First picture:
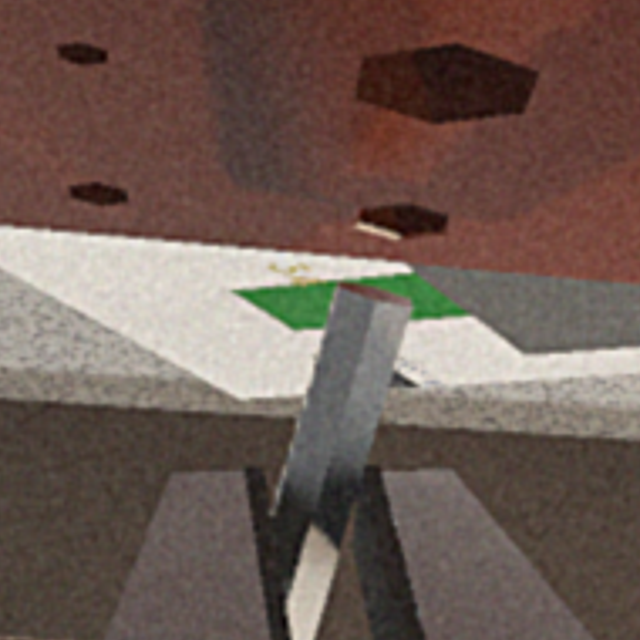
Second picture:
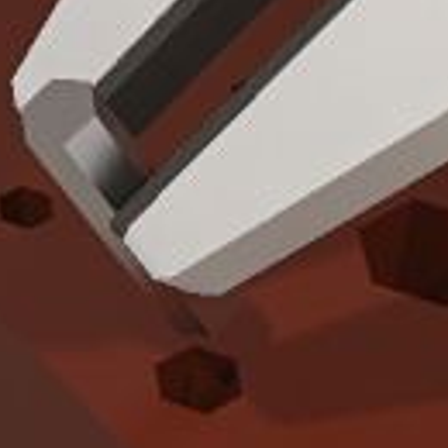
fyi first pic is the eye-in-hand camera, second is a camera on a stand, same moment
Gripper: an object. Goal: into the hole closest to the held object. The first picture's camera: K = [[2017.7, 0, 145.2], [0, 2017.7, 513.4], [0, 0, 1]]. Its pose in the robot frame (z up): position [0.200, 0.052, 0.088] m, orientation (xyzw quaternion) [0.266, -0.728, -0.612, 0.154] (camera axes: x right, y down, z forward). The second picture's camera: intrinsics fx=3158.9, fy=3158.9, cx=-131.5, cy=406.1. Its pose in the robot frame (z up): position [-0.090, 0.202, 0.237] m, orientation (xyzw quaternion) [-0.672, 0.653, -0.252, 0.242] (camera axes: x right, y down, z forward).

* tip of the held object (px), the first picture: (374, 293)
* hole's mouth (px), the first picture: (403, 221)
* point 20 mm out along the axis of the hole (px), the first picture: (385, 455)
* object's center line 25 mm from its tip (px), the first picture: (292, 574)
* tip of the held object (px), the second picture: (205, 303)
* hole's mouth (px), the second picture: (199, 377)
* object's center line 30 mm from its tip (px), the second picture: (63, 118)
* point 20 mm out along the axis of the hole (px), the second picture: (223, 219)
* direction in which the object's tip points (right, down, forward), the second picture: [0.46, 0.47, 0.75]
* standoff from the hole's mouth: 6.9 mm
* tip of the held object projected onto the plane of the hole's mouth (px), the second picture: (197, 356)
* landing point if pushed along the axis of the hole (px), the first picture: (381, 213)

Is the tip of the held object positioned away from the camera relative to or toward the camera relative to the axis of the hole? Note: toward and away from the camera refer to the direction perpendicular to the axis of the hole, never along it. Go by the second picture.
away

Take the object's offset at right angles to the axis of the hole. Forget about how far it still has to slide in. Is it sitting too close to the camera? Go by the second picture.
No

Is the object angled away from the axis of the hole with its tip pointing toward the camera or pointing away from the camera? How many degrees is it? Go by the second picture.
away, 14 deg

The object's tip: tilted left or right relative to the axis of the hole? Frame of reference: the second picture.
right

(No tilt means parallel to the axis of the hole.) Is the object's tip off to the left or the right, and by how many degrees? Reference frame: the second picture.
The right, 27°

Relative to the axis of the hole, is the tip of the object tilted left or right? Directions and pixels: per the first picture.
right

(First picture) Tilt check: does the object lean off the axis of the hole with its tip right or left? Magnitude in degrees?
right, 12 deg

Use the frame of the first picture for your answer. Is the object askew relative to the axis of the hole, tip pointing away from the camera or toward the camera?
toward

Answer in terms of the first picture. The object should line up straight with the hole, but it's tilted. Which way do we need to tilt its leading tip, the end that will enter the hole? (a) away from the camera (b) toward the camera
a
